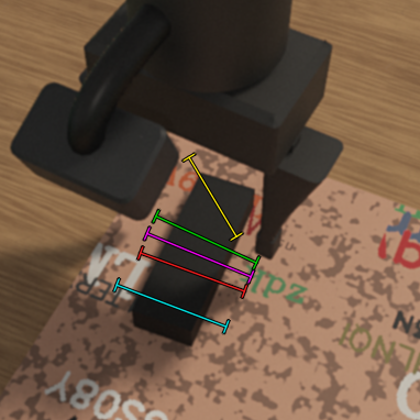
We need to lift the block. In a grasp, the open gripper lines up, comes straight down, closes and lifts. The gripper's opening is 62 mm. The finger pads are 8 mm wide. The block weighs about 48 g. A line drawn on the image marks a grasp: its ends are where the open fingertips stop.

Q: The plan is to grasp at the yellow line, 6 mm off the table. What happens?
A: A finger hits the block on the way in.
